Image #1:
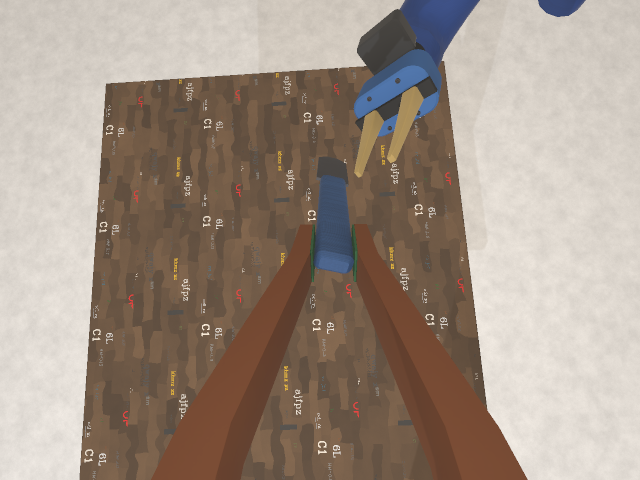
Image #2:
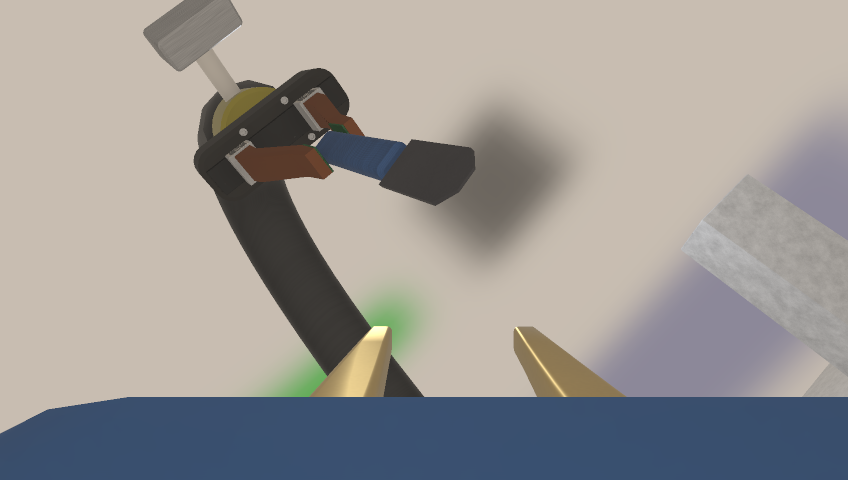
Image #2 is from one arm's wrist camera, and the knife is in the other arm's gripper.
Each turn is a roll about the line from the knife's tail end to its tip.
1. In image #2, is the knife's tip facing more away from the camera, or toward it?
toward
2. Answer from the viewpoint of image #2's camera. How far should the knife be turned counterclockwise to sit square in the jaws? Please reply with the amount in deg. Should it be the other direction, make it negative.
-14
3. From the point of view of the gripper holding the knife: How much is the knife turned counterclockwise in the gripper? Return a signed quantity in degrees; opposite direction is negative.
-14
